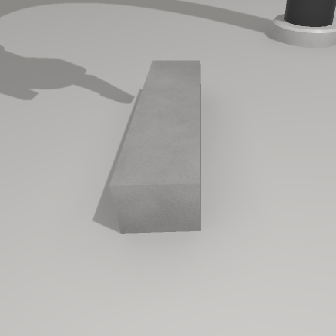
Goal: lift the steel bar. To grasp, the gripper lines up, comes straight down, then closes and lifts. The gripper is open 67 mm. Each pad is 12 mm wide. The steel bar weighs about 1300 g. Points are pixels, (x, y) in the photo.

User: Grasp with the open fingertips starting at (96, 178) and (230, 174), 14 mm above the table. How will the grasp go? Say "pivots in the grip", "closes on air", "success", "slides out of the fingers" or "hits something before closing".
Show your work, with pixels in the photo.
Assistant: Way in: clear.
The fingers overlap it by 15 mm from their tips.
Width at the pads: 37 mm
Once gripped, the pads press on it head-on.
Weight: about 1300 g
Center of mass: (170, 125), 50 mm horizontally from the middle of where it's gripped
That's more twist than the pads can resist.
Answer: pivots in the grip
